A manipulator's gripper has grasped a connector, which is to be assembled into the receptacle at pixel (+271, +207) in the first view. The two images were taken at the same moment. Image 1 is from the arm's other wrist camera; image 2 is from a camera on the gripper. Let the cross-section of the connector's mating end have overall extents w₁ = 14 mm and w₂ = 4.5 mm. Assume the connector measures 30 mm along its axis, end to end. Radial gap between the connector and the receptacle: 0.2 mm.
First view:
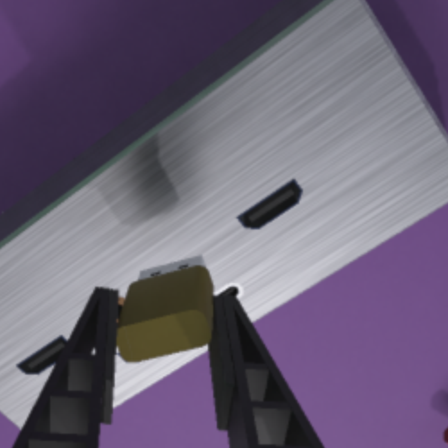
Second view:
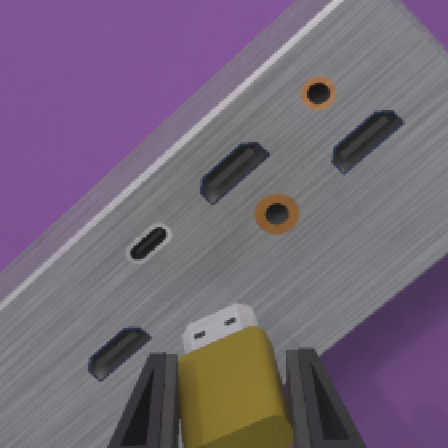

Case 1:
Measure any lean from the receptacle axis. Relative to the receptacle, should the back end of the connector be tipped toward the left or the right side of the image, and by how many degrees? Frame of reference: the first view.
Toward the right side, 5 degrees

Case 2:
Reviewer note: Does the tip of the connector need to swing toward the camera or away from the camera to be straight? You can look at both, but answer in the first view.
The tip needs to swing 8° toward the camera.

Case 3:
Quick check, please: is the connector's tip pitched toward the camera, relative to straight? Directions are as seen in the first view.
No

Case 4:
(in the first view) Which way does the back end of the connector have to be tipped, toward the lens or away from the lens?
Away from the lens

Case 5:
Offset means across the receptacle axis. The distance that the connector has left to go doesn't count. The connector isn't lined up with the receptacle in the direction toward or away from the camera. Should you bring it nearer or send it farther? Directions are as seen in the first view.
Nearer

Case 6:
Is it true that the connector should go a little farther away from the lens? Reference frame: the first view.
No

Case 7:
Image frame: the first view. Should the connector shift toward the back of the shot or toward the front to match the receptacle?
Toward the front

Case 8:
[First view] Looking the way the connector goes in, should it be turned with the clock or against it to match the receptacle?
Against it

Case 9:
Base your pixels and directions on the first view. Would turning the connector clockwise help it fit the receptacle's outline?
No.

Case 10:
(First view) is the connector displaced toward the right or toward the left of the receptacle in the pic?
toward the left

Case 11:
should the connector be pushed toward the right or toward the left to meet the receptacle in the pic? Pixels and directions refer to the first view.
toward the right

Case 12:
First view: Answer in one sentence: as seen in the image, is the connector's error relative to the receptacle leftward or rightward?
Its error is leftward.
